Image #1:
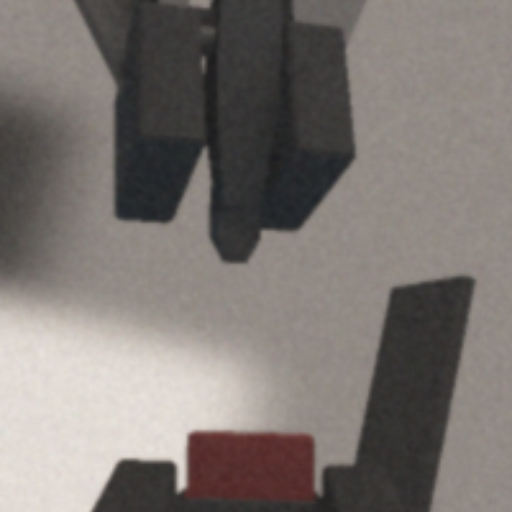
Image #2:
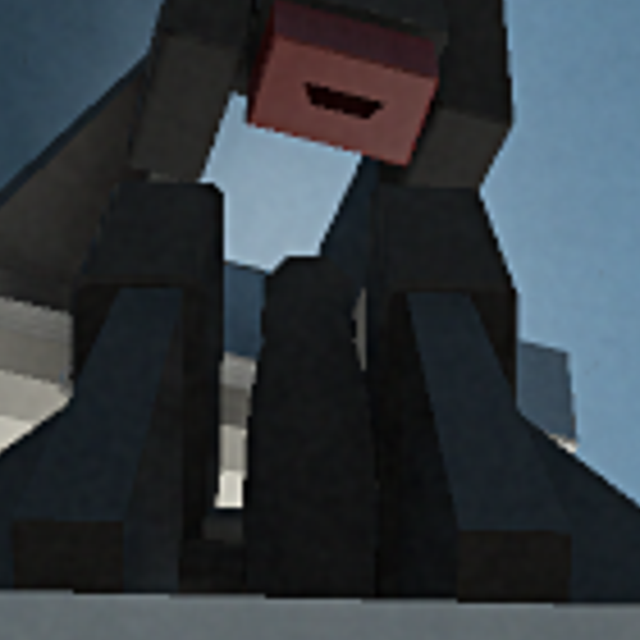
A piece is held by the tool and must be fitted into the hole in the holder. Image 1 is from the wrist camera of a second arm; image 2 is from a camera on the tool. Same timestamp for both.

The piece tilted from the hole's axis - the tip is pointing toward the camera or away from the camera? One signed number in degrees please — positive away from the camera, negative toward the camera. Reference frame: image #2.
-4
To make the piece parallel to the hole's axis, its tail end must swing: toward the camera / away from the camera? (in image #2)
Toward
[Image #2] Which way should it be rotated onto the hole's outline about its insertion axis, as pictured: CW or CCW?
CW
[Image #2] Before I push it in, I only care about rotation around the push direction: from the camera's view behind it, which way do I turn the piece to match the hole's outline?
Clockwise
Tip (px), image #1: (235, 263)
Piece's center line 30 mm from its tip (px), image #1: (242, 54)
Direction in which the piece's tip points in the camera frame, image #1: [-0.03, 1.00, -0.02]
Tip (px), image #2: (308, 259)
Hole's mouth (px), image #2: (341, 102)
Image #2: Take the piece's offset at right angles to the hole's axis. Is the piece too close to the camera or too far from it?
Too far
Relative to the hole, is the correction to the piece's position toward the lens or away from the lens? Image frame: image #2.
Toward the lens
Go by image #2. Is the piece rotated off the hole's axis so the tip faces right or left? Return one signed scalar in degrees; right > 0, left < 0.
1
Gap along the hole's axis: 24.1 mm
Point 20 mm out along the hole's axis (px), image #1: (254, 295)
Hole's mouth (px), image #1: (250, 432)
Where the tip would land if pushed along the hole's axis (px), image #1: (230, 433)
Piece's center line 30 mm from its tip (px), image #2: (308, 529)
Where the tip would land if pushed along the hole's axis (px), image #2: (305, 126)
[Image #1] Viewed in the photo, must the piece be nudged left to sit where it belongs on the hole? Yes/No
No
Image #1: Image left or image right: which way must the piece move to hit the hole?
Image right
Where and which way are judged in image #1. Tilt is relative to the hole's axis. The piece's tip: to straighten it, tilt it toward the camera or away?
Toward, by 4°.
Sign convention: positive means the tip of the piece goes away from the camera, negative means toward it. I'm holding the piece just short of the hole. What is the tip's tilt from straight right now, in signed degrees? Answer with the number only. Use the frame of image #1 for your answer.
4
